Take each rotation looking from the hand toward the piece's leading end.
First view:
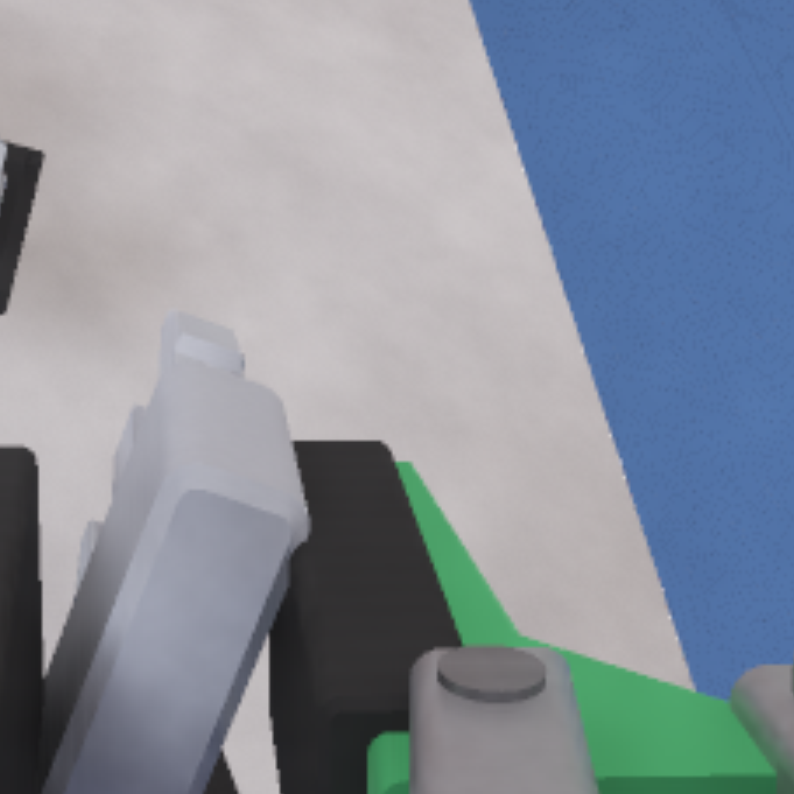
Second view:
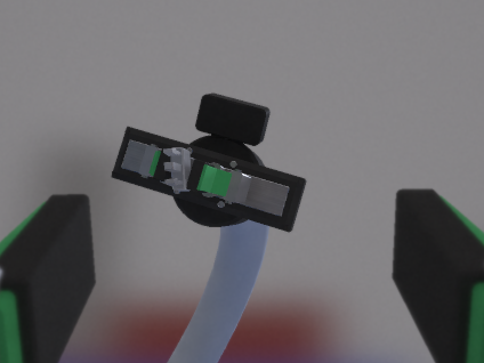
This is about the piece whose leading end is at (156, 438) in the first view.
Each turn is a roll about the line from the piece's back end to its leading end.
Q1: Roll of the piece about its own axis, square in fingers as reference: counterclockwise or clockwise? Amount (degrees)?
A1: Clockwise, 21°

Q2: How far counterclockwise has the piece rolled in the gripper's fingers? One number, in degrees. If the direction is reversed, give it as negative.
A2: -21
